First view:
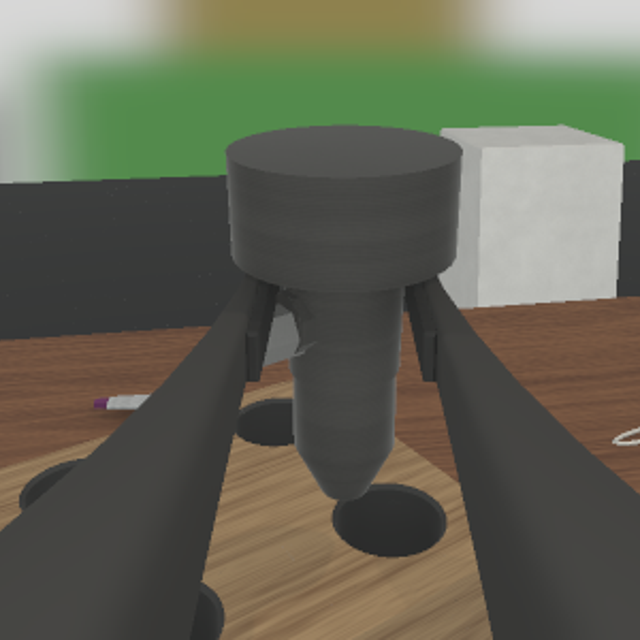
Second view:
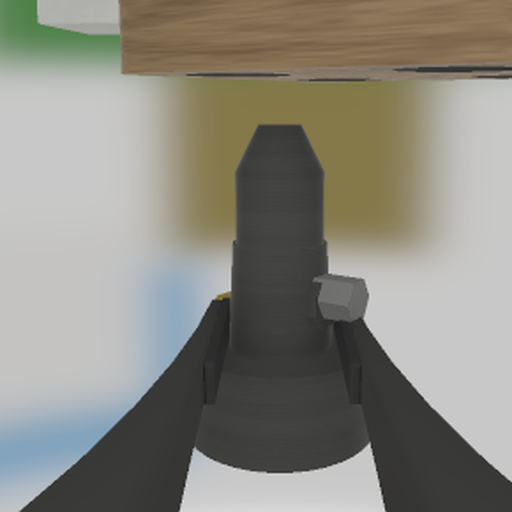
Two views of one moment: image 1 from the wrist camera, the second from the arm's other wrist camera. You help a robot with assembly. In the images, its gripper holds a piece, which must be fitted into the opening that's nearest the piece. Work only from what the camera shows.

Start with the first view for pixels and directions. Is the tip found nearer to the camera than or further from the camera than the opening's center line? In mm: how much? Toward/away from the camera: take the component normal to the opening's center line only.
nearer, 5.4 mm

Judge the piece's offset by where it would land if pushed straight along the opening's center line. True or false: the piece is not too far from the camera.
True

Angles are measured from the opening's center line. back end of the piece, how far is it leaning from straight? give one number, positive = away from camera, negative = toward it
-3°

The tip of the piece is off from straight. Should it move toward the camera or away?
toward
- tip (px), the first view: [344, 485]
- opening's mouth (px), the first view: [389, 517]
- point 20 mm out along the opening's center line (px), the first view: [390, 423]
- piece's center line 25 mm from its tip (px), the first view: [344, 363]
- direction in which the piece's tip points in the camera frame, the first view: [0.00, 0.98, 0.19]
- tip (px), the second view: [279, 124]
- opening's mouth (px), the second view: [238, 75]
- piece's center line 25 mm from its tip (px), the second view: [279, 242]
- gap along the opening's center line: 10.3 mm
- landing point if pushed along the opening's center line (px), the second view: [279, 74]
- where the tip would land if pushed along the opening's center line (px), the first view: [344, 534]

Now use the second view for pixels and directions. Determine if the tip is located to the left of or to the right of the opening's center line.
right

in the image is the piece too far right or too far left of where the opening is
too far right

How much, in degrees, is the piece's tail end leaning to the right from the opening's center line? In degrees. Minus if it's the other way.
0

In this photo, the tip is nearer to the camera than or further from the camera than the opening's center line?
nearer

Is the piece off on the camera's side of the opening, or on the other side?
the camera's side
